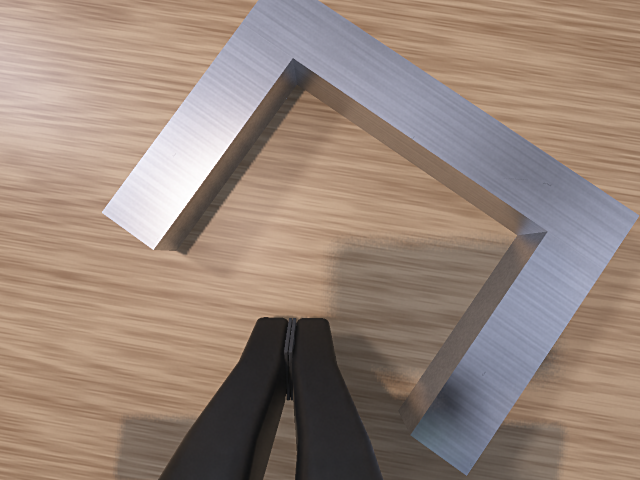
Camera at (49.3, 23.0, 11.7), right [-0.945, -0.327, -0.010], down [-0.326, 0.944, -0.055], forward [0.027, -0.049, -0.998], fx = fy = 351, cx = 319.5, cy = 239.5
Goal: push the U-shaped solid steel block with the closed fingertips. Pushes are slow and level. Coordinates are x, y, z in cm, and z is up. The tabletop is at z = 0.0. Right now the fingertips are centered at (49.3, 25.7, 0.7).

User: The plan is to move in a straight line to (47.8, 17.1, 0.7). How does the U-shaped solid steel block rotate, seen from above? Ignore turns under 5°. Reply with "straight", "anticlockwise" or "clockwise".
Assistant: straight

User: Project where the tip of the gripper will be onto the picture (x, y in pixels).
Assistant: (426, 100)
